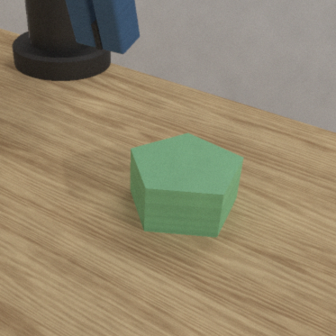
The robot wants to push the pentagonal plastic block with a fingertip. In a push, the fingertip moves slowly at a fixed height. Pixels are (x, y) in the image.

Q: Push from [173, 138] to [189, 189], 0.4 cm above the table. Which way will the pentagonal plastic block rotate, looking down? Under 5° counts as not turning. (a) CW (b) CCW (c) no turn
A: a
